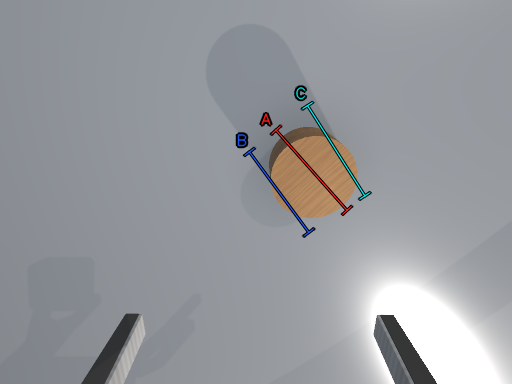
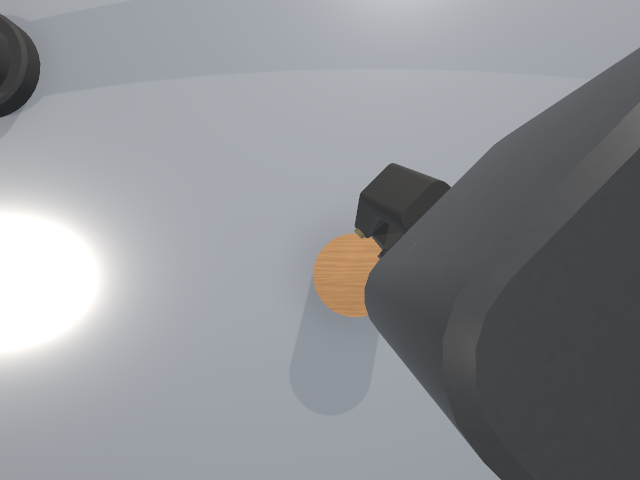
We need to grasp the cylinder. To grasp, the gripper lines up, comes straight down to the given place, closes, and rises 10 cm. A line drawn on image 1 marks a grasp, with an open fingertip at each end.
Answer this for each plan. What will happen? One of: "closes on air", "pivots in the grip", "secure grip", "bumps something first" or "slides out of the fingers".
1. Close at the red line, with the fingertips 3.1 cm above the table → secure grip
